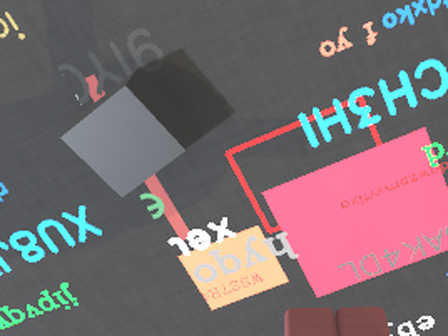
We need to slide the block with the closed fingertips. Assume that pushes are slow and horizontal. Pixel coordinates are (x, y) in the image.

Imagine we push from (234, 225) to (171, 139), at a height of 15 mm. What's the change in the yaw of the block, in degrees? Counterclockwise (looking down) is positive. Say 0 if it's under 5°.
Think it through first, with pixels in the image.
In the image, it goes mostly up.
The center of mass is at (129, 133). Projected to the push's height, it's at (127, 138).
The push's line passes right of the center of mass.
Pushing up, right of the center of mass, turns it counterclockwise.
Answer: 28
